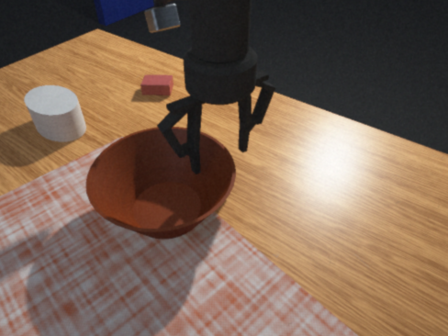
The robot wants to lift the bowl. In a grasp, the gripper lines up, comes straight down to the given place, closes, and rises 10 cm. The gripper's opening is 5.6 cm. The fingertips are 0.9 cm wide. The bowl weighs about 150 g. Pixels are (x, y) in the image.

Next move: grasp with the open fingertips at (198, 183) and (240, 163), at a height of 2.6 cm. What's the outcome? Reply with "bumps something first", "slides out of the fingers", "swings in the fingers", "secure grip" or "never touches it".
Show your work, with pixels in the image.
Way in: clear.
The fingers overlap it by 3.2 cm from their tips.
Width at the pads: 2.4 cm
Once gripped, the pads press on it about 20° from head-on.
Weight: about 150 g
Center of mass: (165, 193), 6.3 cm horizontally from the middle of where it's gripped
That's more twist than the pads can resist.
Answer: swings in the fingers
